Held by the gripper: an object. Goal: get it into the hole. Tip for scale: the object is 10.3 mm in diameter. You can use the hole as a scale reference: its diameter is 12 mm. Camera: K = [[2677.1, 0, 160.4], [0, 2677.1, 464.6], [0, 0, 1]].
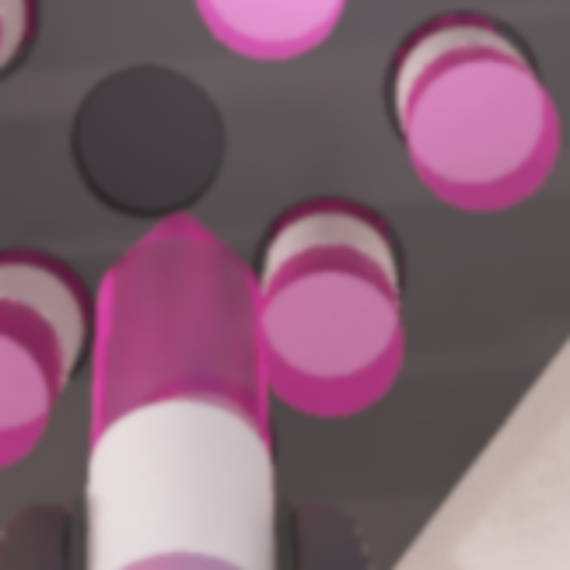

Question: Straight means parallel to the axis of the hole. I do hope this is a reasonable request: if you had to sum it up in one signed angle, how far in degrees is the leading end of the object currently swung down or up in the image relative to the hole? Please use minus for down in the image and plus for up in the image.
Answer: +22°

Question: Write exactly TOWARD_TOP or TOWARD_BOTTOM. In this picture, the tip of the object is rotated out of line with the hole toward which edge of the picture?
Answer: TOWARD_TOP

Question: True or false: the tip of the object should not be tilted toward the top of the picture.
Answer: True

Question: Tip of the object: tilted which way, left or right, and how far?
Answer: 3° to the left

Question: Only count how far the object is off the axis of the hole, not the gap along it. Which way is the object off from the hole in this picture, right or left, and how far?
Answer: Right, 4.9 mm

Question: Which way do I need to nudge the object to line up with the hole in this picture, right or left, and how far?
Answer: Left, 4.9 mm
